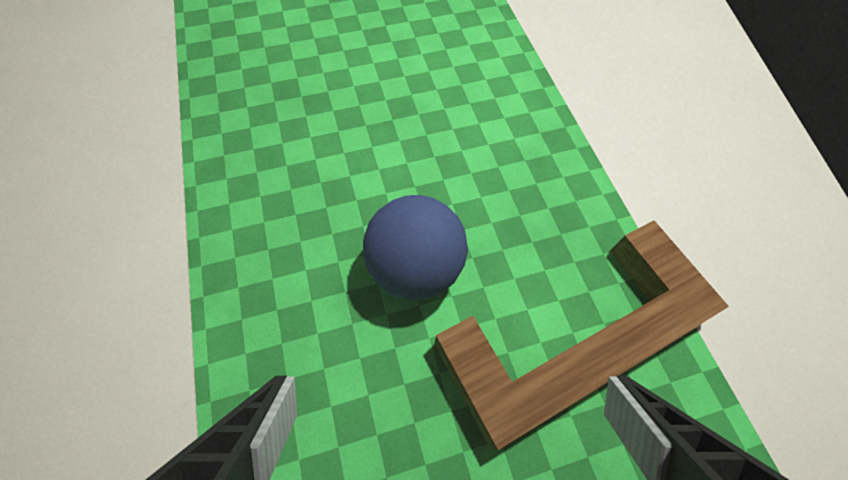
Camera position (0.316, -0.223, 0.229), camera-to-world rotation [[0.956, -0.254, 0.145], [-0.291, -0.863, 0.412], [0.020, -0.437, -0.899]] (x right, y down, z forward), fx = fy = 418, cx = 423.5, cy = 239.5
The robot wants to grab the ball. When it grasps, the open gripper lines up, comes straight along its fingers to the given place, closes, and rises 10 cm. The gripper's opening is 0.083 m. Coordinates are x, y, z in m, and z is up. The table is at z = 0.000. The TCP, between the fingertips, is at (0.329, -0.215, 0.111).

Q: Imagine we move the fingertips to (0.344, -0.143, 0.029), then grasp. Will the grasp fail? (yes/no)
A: no

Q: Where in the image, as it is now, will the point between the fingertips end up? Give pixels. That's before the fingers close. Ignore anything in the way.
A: (424, 261)

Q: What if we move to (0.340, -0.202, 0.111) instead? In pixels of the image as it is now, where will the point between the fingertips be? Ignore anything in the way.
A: (476, 336)

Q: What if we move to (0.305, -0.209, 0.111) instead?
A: (360, 400)

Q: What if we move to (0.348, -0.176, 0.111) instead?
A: (470, 249)

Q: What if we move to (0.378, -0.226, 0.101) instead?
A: (619, 386)
